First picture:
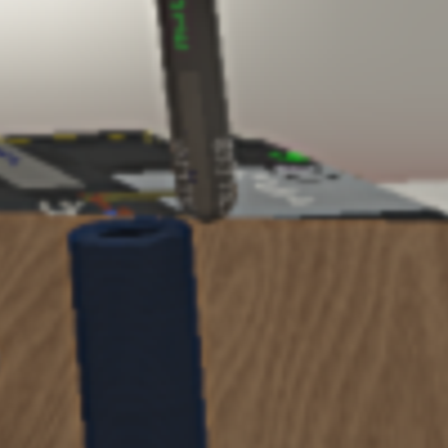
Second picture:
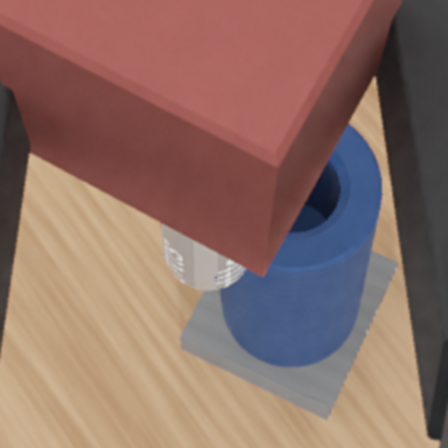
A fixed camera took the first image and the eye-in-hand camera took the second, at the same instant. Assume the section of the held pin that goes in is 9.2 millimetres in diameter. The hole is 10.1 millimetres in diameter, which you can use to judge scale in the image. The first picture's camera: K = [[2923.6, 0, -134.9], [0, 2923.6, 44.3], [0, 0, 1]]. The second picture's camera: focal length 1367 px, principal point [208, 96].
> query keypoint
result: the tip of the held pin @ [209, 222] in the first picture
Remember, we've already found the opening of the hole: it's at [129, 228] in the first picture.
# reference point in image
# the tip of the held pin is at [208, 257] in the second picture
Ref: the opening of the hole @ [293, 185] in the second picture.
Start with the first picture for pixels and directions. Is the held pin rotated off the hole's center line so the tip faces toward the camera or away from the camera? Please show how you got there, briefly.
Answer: If it were straight, the held pin would be seen about 78° from end-on
It's seen about 80° from end-on
Its back end leans 80 - 78 = 2° away from the camera, so its tip points toward the camera
Final answer: toward

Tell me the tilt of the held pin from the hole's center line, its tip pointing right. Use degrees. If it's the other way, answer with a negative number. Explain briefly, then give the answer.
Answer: Tip at [209, 222]
30 mm back along its center line: [188, 26]
If it were straight, that would be at [195, 26]
The difference has a component of 6.6 px left
At about 6.7 px/mm, that's 6.6 / 6.7 = 1.0 mm
Its back end leans asin(1.0 / 30) = 2° that way, so its tip points right
Final answer: 2

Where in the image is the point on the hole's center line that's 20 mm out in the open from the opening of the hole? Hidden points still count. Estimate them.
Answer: [119, 99]

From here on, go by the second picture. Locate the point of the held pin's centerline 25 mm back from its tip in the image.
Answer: [208, 175]

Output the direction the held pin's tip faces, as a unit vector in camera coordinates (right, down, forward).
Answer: [0.00, 0.40, 0.92]

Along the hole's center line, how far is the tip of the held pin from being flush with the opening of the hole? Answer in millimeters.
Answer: 0.1 mm

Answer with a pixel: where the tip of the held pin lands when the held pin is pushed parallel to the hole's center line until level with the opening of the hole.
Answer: [208, 257]

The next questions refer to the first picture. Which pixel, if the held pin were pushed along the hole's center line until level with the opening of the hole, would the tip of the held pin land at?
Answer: [209, 223]

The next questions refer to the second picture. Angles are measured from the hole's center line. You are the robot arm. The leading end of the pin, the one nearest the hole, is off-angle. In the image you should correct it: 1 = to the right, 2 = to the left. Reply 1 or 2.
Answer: 1

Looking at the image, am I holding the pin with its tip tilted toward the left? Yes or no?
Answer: Yes
